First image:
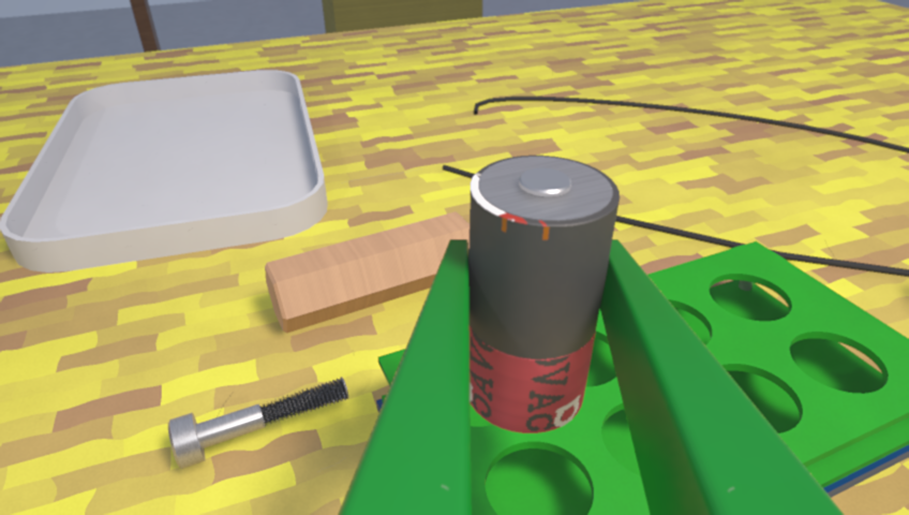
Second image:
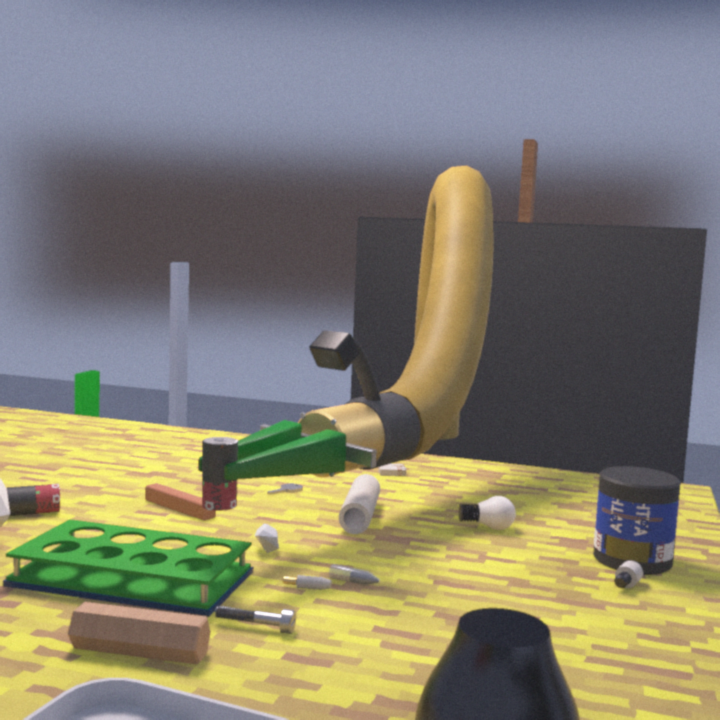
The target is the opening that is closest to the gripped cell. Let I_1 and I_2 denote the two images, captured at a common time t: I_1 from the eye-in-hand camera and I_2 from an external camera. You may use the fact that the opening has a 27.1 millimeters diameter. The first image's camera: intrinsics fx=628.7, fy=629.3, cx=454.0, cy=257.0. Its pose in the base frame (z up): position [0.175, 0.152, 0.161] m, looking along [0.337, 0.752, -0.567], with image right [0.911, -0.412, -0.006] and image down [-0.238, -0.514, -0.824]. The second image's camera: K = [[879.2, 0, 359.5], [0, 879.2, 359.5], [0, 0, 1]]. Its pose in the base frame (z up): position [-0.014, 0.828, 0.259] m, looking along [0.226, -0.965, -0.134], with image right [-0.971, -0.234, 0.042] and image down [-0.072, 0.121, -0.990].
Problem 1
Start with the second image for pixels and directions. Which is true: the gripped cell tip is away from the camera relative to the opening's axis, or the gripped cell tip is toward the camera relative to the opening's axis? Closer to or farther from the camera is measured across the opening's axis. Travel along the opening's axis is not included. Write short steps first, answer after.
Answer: The second image: leading end at (219, 506), opening at (213, 548)
The first image: leading end at (523, 387), opening at (539, 485)
Let g be the gap along the axis, d the offset away from the second image's camera, and s the offset to the right in the second image
s ≈ 3.7 mm
In the second image it looks 30.6 mm out along the axis: 0.94 g + 0.34 d = 30.6
In the first image it looks -5.7 mm across the axis (right is positive): 0.85 d - 0.52 s = -5.7
Solving: g = 34.2 mm, d = -4.4 mm
Answer: toward
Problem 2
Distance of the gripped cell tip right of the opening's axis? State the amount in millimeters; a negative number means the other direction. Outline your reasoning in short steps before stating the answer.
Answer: Leading end at (219, 506), opening at (213, 548)
Gap along the axis ≈ 34.1 mm
Pushed straight in, it lands at (218, 550)
Its miss has a component of 5.0 px right
Scale that way ≈ 1.35 px/mm
Offset = 5.0 / 1.35 = 3.7 mm
Answer: 3.7
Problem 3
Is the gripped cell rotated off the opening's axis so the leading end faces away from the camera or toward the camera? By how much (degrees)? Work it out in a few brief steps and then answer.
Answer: If it were straight, the gripped cell would be seen about 73° from end-on
It's seen about 73° from end-on
Its upper end leans 73 - 73 = 0°
Answer: 0°
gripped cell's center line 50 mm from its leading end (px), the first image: (544, 185)
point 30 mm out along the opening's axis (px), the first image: (548, 401)
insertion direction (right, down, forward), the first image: [0.01, 0.82, 0.57]
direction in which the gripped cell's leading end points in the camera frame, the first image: [-0.01, 0.82, 0.57]
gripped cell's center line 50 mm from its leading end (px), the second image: (220, 440)
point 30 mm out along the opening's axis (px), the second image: (214, 509)
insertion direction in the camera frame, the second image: [-0.04, 0.99, 0.13]
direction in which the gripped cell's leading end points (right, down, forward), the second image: [-0.03, 0.99, 0.13]
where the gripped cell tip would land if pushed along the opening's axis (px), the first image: (516, 483)
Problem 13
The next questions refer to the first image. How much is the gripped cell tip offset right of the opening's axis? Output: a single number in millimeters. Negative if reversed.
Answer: -5.7
